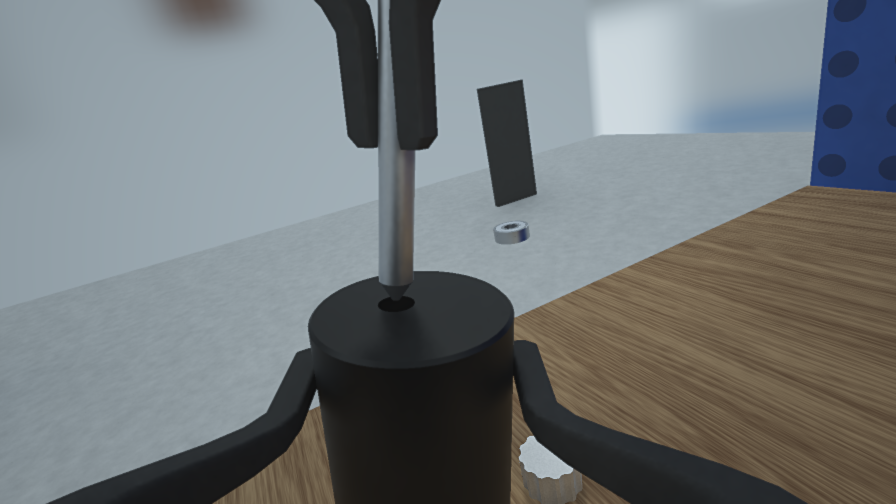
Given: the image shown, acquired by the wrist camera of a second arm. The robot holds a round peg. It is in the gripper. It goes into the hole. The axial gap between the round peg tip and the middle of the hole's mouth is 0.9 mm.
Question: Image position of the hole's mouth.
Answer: [396, 303]

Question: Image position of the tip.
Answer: [395, 299]

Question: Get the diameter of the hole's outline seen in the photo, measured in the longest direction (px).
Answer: 37 px

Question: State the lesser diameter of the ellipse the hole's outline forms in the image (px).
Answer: 16 px

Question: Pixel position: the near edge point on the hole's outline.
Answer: [397, 311]

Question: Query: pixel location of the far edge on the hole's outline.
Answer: [395, 295]

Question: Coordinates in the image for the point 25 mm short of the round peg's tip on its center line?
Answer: [396, 162]

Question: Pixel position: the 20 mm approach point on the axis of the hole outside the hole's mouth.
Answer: [388, 197]

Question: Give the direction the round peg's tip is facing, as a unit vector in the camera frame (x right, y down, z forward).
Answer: [-0.04, 0.96, 0.27]

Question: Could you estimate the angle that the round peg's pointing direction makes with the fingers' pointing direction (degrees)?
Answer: 6.1 degrees

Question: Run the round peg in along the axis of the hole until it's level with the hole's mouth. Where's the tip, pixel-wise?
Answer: [396, 303]

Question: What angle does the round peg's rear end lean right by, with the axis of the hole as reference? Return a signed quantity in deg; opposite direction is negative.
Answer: 4.5

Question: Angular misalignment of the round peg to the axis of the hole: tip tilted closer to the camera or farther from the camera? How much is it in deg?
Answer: Closer, 2.9 degrees

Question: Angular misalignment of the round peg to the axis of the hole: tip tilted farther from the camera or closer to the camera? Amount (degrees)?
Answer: Closer, 2.9 degrees
